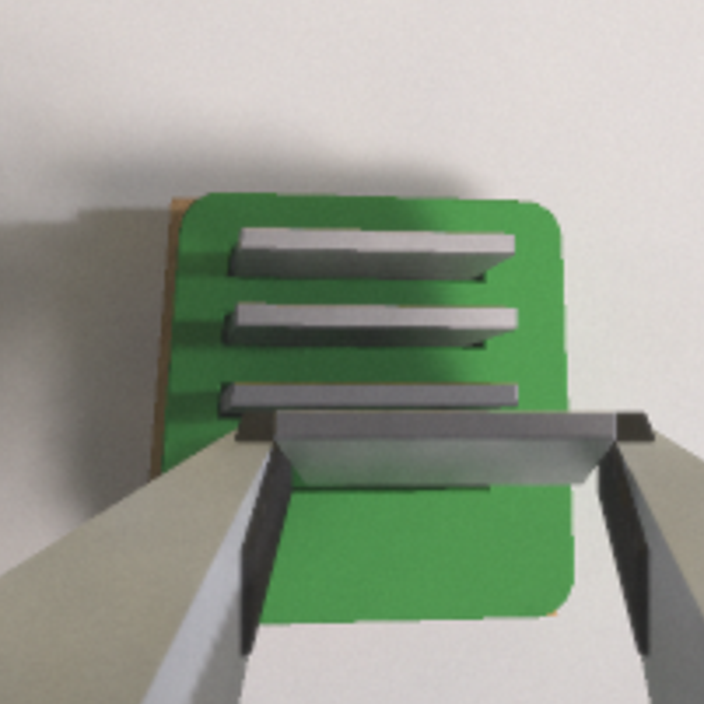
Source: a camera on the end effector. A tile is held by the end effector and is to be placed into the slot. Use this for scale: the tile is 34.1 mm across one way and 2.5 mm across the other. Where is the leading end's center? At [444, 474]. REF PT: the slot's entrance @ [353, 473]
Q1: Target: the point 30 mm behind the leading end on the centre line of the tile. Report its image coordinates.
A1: [444, 436]
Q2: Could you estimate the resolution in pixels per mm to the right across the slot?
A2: 7.6
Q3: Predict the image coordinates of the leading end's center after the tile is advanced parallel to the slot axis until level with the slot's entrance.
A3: [429, 472]
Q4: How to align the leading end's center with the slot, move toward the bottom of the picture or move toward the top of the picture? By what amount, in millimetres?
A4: Down, 0.1 mm
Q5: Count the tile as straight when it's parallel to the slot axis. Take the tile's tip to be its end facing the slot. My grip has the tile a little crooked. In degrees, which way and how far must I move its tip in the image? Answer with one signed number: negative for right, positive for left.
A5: 10.5°
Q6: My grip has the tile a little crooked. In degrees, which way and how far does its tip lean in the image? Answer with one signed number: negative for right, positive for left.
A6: -10.5°
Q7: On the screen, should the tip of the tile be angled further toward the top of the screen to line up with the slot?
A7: Yes
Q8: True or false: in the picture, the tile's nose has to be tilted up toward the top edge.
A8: True
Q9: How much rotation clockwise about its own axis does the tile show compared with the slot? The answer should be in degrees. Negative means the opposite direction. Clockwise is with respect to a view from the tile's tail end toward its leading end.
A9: +0.9
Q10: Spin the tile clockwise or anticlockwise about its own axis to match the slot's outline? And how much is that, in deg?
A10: Anticlockwise, 0.9°
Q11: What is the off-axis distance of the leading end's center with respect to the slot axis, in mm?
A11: 10.1 mm
